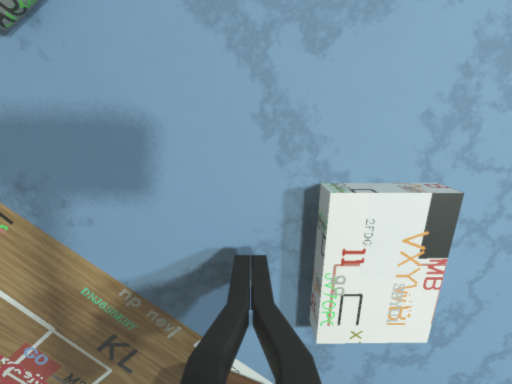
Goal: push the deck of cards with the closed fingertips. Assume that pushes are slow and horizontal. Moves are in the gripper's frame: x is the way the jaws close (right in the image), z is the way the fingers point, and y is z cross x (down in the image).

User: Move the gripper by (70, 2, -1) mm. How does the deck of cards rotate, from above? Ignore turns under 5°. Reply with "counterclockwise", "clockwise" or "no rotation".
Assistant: no rotation

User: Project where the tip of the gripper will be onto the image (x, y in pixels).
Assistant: (385, 269)

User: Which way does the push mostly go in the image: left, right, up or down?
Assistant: right
